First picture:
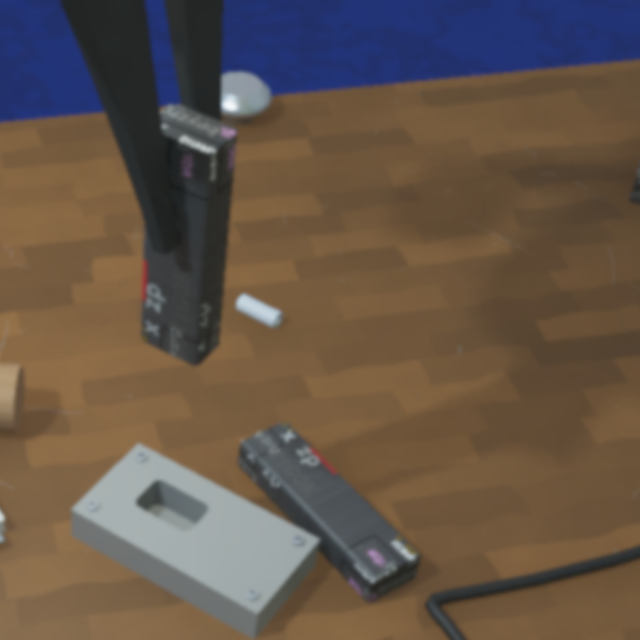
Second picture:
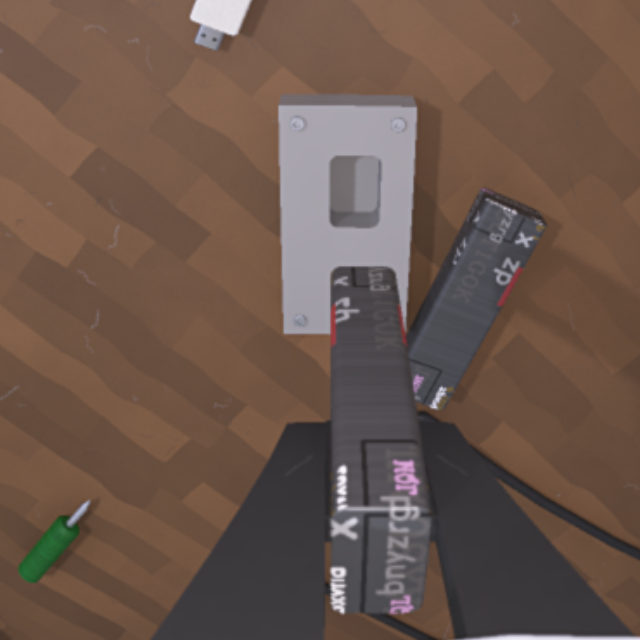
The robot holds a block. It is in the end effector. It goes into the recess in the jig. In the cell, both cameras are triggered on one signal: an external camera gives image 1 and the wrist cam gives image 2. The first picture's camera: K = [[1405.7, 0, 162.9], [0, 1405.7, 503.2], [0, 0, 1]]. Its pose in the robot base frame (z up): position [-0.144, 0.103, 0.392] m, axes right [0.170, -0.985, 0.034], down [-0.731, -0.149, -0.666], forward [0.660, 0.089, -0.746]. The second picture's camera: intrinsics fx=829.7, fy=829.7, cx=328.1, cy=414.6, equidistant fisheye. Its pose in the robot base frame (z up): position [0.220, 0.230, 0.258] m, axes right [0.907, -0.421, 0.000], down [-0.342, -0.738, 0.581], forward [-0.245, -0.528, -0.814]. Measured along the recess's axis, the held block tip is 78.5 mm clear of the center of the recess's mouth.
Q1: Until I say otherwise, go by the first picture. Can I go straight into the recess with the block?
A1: Yes. It's lined up and straight, so push it straight in.
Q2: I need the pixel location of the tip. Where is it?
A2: (179, 341)
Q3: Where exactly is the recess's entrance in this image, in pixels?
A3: (172, 505)
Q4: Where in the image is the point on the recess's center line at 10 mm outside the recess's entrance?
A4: (173, 486)
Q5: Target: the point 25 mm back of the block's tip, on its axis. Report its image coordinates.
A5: (183, 279)
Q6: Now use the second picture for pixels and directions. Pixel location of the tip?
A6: (362, 311)
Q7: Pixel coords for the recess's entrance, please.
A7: (354, 192)
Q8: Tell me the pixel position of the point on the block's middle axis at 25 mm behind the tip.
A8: (366, 370)
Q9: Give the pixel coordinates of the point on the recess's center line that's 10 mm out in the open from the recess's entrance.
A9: (355, 203)
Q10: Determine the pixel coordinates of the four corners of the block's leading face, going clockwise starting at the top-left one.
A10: (330, 265), (396, 266), (392, 354), (330, 353)
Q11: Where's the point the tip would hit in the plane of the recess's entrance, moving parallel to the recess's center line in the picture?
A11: (353, 191)
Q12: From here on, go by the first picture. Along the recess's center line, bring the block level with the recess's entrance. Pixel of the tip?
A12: (170, 505)
